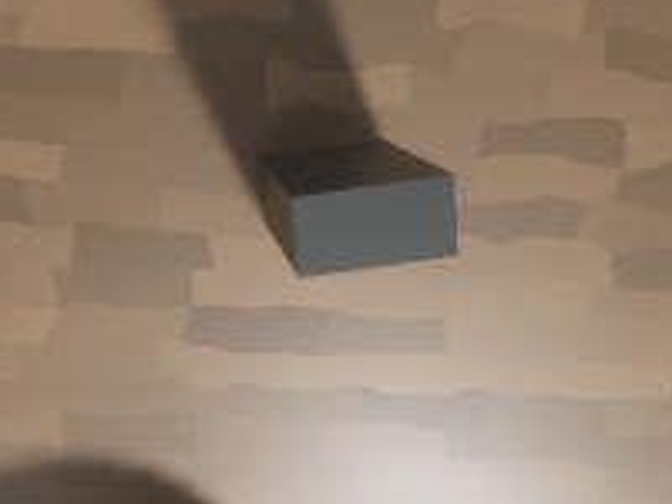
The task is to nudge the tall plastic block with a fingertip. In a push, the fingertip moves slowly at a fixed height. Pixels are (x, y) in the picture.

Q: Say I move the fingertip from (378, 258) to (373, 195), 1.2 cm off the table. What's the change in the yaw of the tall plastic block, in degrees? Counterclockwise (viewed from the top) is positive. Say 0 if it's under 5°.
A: 24
